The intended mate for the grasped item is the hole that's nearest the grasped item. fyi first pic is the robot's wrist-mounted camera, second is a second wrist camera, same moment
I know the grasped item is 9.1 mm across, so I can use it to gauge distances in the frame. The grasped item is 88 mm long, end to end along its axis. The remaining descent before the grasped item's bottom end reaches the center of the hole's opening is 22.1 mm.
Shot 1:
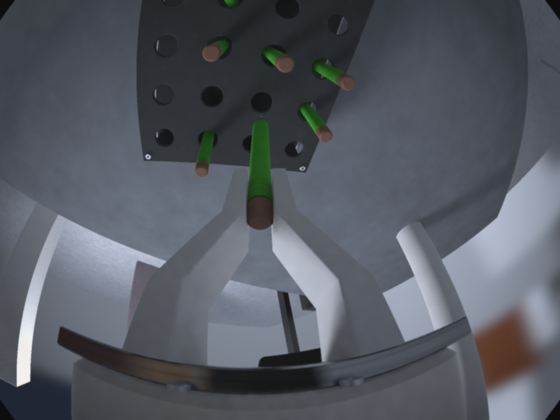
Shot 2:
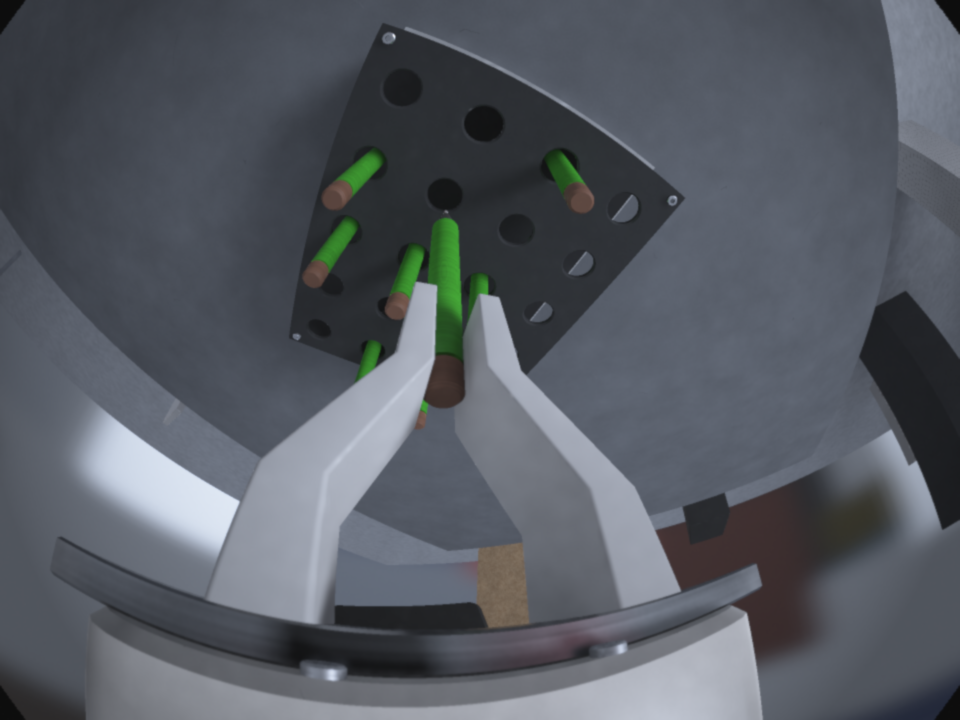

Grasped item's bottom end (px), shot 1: [261, 116]
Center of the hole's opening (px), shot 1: [261, 102]
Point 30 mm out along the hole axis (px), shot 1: [266, 117]
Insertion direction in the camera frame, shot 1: [-0.16, -0.74, 0.65]
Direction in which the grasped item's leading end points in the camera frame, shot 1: [-0.07, -0.74, 0.67]
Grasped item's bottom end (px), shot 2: [445, 211]
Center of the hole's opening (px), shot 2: [444, 196]
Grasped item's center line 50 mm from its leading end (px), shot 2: [443, 286]
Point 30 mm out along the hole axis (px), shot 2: [435, 223]
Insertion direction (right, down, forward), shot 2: [0.03, -0.72, 0.69]
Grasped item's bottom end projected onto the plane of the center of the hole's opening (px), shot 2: [451, 192]
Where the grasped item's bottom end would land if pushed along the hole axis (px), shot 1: [258, 105]
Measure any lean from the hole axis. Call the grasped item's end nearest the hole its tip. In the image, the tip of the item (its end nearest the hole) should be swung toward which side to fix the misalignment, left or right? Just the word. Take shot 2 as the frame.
right
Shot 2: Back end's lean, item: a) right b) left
a
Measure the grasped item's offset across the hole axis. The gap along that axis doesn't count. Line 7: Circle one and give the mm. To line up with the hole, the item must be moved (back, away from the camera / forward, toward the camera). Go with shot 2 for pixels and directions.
Back, away from the camera, 2 mm
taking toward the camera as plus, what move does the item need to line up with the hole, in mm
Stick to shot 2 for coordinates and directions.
-2 mm
